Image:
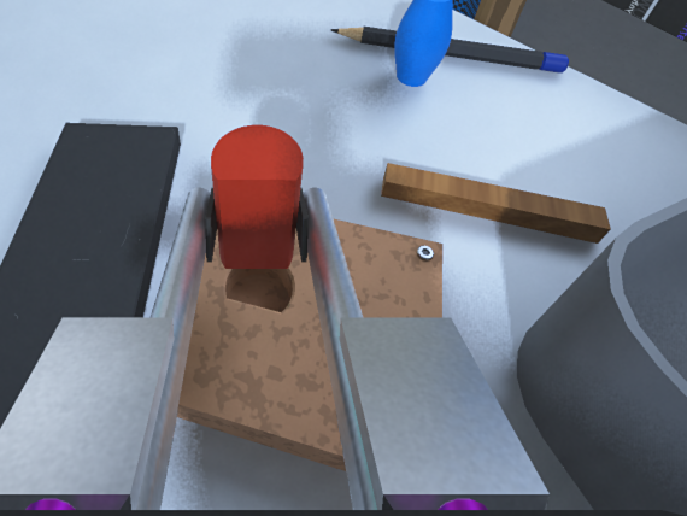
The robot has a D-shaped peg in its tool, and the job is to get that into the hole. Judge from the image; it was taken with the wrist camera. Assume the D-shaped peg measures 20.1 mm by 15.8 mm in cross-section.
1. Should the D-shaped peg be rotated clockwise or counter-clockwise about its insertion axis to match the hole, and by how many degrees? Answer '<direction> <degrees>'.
clockwise 15

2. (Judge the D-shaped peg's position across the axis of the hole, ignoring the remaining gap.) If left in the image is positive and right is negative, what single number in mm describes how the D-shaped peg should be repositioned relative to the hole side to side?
-1 mm
